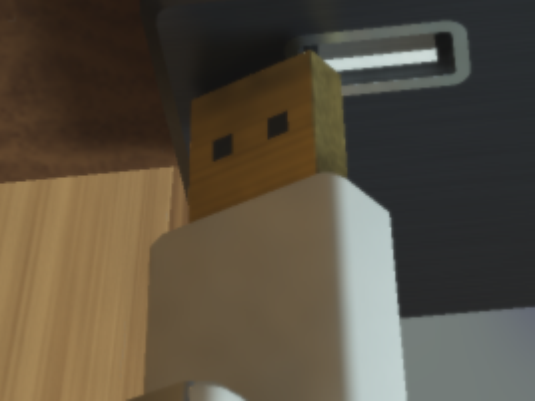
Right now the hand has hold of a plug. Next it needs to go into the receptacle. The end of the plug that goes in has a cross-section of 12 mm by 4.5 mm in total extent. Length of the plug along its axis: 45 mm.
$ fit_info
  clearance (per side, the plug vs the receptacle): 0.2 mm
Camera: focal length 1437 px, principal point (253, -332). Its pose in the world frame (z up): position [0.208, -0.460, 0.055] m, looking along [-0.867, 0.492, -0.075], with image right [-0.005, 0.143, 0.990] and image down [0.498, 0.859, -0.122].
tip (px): (265, 86)
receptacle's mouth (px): (377, 60)
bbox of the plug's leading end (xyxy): [189, 46, 341, 123]
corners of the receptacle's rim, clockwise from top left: (297, 46), (451, 30), (456, 74), (305, 89)
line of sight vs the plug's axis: 56 degrees
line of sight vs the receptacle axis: 46 degrees

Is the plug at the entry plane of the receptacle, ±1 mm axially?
yes
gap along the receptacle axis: 0.9 mm
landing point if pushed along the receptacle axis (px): (265, 77)

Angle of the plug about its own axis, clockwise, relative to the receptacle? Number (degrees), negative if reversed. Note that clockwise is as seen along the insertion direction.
-27

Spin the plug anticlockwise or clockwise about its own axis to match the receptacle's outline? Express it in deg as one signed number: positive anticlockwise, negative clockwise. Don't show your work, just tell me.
-27

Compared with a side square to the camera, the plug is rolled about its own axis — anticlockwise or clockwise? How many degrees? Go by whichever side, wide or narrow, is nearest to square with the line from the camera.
35 degrees anticlockwise

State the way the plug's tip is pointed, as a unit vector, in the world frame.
[-0.98, -0.18, 0.01]

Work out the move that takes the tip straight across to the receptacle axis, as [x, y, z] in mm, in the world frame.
[0.0, -0.7, 9.3]

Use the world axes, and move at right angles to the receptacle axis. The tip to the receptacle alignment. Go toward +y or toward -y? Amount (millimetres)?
0.7 mm -y

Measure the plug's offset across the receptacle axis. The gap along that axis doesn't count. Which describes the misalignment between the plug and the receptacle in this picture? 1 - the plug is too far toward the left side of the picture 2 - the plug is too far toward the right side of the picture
1

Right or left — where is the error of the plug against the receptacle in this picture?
Left

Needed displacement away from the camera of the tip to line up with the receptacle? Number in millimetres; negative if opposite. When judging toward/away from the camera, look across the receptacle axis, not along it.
-1.5

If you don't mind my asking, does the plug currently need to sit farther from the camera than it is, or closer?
closer

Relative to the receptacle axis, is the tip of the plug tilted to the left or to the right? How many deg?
0 degrees

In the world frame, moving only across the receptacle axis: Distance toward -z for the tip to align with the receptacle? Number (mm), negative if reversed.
-9.3

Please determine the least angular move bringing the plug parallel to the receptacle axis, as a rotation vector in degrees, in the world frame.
[0, 0, -9]

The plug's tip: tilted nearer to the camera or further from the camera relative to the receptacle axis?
nearer

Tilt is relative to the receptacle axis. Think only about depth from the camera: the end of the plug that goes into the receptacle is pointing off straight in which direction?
Toward the camera
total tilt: 9 degrees
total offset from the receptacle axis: 9.3 mm
